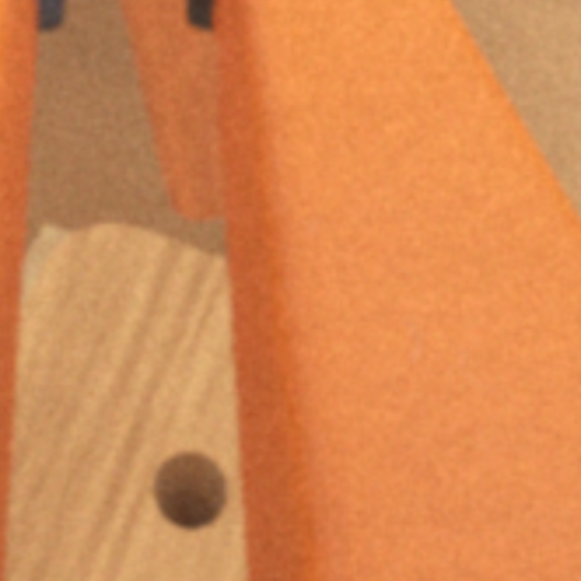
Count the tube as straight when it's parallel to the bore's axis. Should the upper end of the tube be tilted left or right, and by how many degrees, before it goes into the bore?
Right, 10 degrees

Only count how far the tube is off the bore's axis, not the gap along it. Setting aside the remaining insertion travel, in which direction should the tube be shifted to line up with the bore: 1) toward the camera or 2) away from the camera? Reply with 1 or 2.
1
